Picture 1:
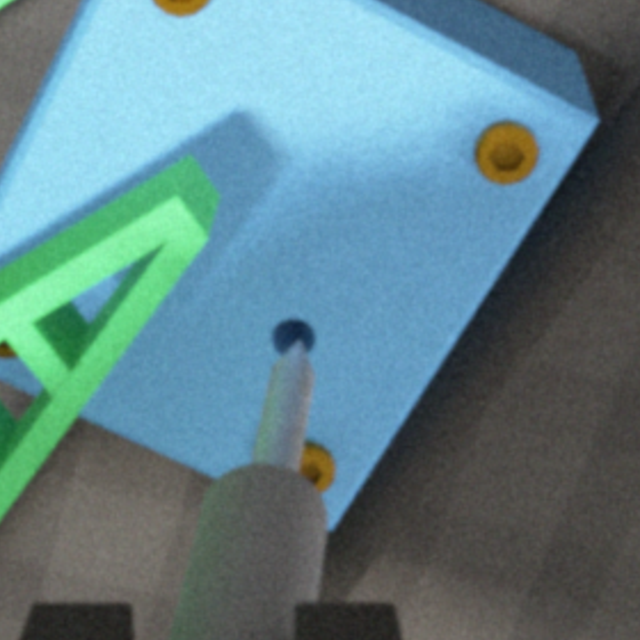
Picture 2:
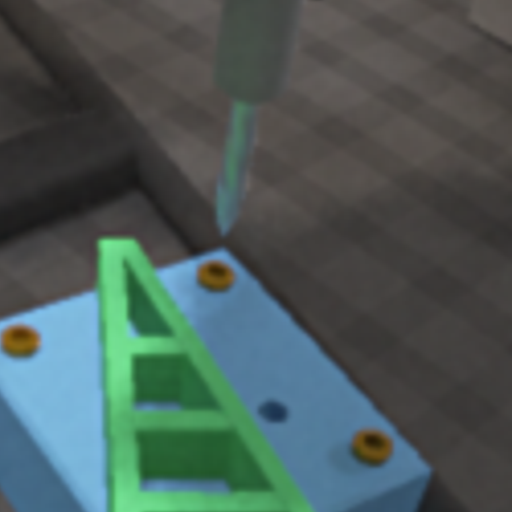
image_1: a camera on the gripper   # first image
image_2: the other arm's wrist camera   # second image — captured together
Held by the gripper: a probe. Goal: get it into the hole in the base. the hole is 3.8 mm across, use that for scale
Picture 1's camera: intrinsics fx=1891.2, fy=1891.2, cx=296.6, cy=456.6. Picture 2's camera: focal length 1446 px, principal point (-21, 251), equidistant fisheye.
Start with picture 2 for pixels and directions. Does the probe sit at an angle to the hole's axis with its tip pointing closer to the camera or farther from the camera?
farther
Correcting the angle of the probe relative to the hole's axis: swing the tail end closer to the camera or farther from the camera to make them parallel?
farther
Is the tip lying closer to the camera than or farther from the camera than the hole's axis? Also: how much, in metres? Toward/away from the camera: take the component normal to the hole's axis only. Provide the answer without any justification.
farther, 0.0041 m
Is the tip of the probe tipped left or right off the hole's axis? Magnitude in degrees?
0 deg
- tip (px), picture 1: (298, 343)
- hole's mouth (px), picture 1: (293, 338)
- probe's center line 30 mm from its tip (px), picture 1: (250, 588)
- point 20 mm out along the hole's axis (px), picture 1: (289, 459)
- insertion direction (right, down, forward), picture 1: [0.01, -0.51, 0.86]
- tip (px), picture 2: (224, 233)
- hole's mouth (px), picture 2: (273, 411)
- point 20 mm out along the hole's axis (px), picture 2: (304, 288)
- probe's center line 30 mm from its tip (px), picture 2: (260, 18)
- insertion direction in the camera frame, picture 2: [-0.04, 0.76, 0.65]
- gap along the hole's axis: 0.0220 m
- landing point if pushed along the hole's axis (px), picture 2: (197, 370)
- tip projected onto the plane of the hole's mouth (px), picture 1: (301, 220)
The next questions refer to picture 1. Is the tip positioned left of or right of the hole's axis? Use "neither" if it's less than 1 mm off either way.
neither
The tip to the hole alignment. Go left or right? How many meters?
left, 0.0004 m
